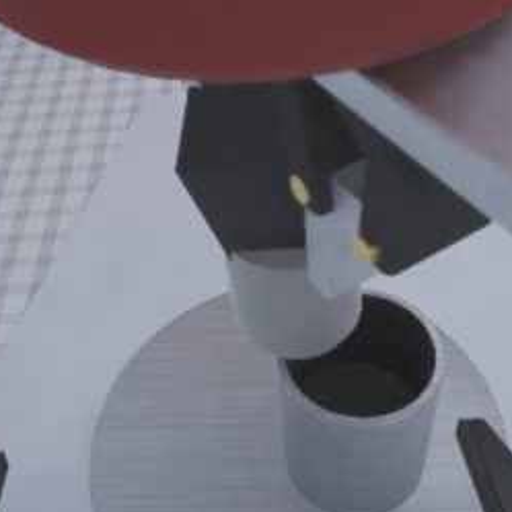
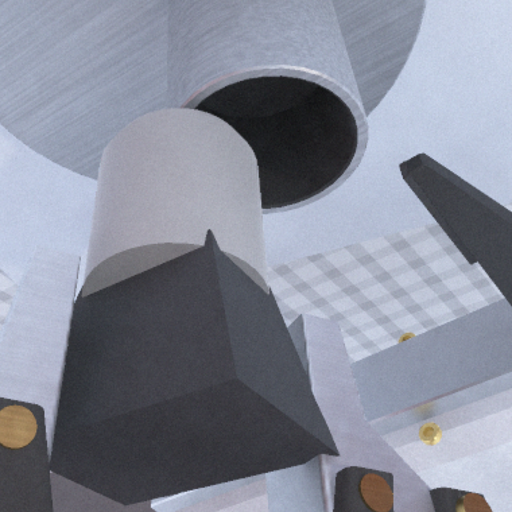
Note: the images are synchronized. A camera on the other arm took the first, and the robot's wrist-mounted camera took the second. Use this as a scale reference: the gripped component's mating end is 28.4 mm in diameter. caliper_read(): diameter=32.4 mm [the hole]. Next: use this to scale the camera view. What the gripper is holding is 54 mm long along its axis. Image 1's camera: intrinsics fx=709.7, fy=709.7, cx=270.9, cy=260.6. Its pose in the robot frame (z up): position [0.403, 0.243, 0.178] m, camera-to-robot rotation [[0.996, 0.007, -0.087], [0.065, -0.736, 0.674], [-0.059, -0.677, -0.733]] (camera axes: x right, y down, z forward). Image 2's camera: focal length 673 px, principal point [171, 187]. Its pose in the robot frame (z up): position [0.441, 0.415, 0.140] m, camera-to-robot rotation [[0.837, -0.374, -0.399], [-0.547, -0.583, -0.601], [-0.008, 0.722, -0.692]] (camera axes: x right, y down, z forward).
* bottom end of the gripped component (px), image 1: [298, 315]
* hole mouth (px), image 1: [359, 351]
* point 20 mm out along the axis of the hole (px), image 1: [362, 293]
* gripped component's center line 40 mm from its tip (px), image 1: [287, 181]
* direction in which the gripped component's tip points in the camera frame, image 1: [0.08, 0.68, 0.73]
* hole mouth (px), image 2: [266, 148]
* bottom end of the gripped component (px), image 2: [179, 159]
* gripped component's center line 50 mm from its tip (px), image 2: [172, 422]
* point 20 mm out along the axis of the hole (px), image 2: [276, 231]
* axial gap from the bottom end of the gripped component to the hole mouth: 2.2 mm
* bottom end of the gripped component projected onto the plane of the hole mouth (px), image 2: [179, 151]
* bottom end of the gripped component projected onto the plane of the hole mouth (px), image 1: [298, 321]
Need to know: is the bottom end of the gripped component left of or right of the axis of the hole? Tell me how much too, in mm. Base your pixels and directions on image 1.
left, 13.8 mm
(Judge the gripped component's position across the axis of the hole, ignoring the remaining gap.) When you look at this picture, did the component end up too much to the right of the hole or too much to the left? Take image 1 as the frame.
left
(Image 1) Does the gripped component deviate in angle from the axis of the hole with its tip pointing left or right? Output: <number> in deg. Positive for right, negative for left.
1
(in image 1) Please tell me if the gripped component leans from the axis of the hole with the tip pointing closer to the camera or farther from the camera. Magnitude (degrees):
0°
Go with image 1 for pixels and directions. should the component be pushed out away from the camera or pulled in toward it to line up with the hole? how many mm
pulled in toward the camera, 8.4 mm
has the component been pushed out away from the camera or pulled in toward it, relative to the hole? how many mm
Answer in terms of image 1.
pushed out away from the camera, 8.4 mm
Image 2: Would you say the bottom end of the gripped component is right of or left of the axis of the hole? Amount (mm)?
left, 16.1 mm
